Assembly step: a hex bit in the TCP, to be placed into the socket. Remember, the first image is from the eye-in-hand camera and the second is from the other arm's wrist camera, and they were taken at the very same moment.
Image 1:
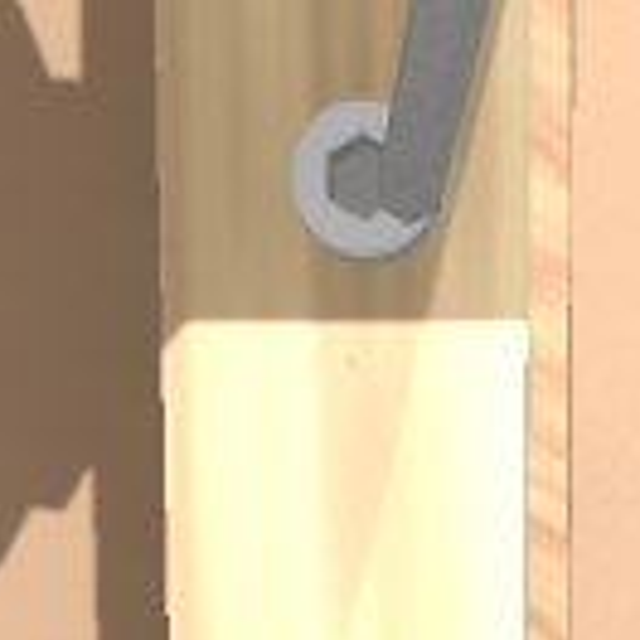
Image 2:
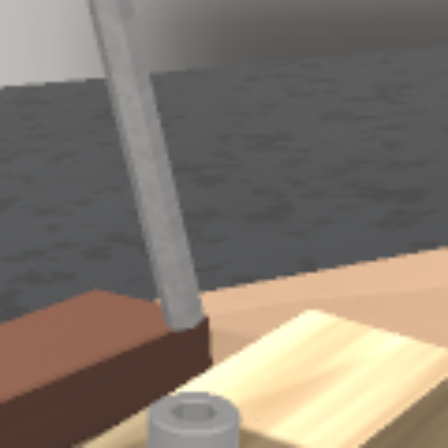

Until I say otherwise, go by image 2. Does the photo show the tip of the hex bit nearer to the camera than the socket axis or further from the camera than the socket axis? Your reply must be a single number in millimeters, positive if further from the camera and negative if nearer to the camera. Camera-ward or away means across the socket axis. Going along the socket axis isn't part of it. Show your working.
Tip at (185, 321), socket at (194, 410)
Gap along the axis ≈ 8.7 mm
Pushed straight in, it lands at (181, 394)
Its miss has a component of 15.5 px further from the camera
Scale that way ≈ 4.17 px/mm
Offset = 15.5 / 4.17 = 3.7 mm
Final answer: 3.7

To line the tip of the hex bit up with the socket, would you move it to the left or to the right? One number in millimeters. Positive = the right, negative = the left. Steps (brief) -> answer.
Tip at (185, 321), socket at (194, 410)
Gap along the axis ≈ 8.7 mm
Pushed straight in, it lands at (181, 394)
Its miss has a component of 14.3 px to the left
Scale that way ≈ 9.27 px/mm
Offset = 14.3 / 9.27 = 1.5 mm
Final answer: 1.5

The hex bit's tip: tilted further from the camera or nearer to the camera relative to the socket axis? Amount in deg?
8° further
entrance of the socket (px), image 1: (362, 175)
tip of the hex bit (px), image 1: (408, 193)
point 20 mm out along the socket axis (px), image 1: (341, 123)
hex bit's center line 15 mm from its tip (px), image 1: (430, 90)
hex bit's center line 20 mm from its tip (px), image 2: (146, 158)
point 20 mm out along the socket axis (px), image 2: (204, 236)
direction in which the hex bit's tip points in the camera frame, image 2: [0.14, 0.91, 0.40]
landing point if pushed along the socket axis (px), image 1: (414, 212)

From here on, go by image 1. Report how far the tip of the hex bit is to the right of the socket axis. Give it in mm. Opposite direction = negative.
3.3

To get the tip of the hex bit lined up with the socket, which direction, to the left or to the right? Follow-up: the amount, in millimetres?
3.3 mm left
